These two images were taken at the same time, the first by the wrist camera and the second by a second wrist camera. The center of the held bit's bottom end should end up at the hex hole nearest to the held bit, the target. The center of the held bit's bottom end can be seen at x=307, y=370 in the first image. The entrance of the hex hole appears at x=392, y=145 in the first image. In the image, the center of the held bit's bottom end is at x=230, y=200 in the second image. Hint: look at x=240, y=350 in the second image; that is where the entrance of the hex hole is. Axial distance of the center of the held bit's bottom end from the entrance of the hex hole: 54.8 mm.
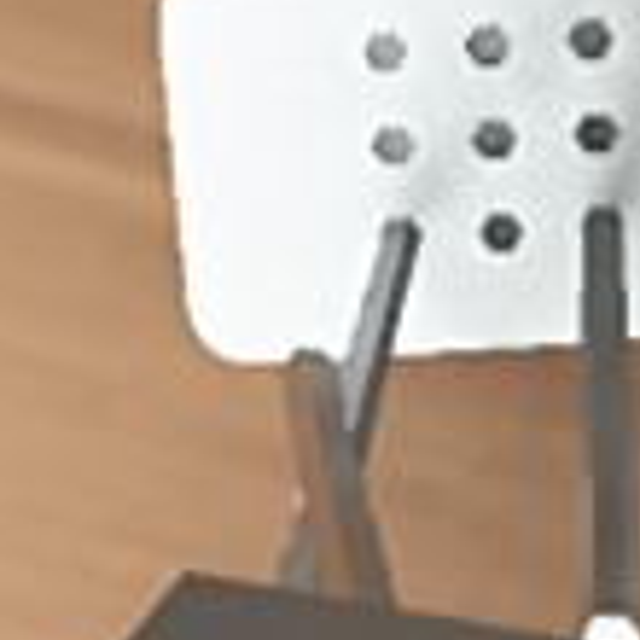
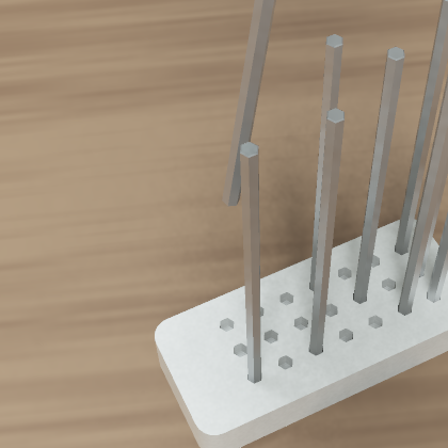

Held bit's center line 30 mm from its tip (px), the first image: x=352, y=570
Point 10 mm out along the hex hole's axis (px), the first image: x=382, y=177
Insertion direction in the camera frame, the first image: [-0.02, -0.26, 0.97]
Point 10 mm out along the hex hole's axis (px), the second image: x=239, y=327
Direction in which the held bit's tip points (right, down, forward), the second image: [-0.11, 0.63, 0.77]
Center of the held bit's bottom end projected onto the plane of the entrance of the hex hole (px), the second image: x=238, y=350
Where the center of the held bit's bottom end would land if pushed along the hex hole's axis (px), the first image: x=386, y=144
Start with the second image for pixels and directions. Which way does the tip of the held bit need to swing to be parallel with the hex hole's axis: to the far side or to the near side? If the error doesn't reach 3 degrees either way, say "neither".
Far side
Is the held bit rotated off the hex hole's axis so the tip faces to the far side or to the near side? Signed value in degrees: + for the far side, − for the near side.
-4
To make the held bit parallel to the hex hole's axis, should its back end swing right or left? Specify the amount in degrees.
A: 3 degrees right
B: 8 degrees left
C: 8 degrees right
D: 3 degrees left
B
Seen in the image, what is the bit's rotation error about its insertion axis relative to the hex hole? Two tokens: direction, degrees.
clockwise 15
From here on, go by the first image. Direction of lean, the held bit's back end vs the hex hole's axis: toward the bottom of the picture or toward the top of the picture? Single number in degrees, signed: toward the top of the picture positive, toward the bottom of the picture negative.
1
